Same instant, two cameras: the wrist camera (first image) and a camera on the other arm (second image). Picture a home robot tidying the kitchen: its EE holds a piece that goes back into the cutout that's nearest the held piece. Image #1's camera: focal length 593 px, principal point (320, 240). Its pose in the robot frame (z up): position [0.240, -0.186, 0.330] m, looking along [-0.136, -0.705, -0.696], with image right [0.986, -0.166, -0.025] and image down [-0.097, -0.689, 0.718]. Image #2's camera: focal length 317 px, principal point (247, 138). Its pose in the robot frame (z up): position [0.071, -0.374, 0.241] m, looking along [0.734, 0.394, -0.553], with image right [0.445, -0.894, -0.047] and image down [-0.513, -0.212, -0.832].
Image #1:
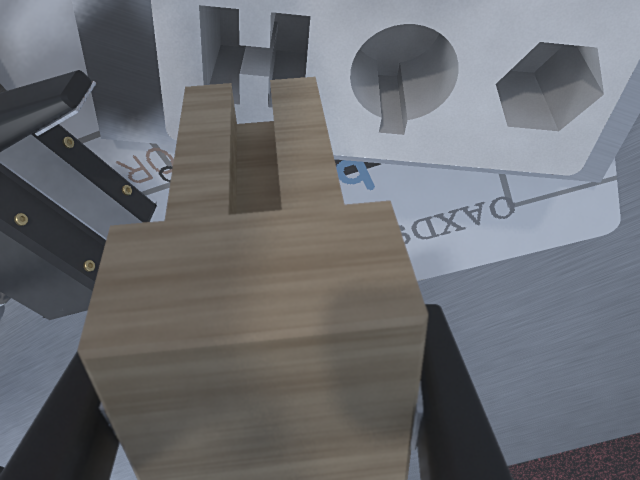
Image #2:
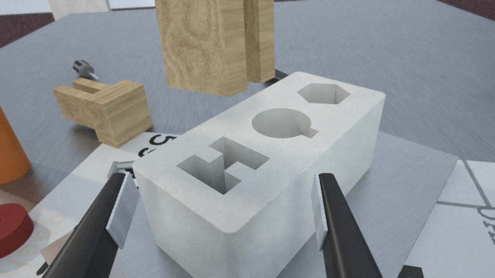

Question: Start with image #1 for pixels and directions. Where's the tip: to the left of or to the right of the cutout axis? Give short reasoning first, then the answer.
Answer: Tip at (257, 138), cutout at (254, 61)
Gap along the axis ≈ 47.7 mm
Pushed straight in, it lands at (269, 62)
Its miss has a component of 15.5 px right
Scale that way ≈ 2.71 px/mm
Offset = 15.5 / 2.71 = 5.7 mm
Final answer: Right

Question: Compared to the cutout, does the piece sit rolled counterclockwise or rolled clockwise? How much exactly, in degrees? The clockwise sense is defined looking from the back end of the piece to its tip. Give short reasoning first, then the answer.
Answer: Across its tip, its midline runs from (196, 143) to (317, 133)
Matched to the cutout, that would run from (195, 137) to (317, 139)
So it's rolled about 7° counterclockwise
Final answer: 7 degrees counterclockwise

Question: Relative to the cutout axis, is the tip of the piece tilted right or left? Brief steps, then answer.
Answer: Tip at (257, 138)
50 mm back along its center line: (262, 239)
If it were straight, that would be at (238, 253)
The difference has a component of 20.1 px right
At about 3.92 px/mm, that's 20.1 / 3.92 = 5.1 mm
Its back end leans asin(5.1 / 50) = 6° that way, so its tip points left
Final answer: Left

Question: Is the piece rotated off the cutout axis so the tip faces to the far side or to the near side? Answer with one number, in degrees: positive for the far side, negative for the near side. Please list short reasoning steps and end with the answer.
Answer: If it were straight, the piece would be seen about 37° from end-on
It's seen about 30° from end-on
Its back end leans 37 - 30 = 7° to the near side, so its tip points to the far side
Final answer: +7
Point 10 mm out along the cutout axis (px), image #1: (251, 75)
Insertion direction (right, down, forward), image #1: [0.03, -0.72, 0.70]
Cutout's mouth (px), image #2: (223, 161)
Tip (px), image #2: (222, 82)
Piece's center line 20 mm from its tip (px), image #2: (219, 41)
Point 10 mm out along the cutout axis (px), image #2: (221, 147)
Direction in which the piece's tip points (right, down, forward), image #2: [0.05, 0.91, 0.41]
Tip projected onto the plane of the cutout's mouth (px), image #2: (230, 156)

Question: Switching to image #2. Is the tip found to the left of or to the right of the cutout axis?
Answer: Right

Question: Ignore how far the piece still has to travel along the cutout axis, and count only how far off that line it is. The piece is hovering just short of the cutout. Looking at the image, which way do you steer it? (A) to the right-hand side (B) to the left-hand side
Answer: B

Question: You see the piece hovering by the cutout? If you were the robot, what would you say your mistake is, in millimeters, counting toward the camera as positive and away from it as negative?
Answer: -4.1 mm

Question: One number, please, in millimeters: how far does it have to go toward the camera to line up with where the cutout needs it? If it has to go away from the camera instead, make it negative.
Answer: +4.1 mm
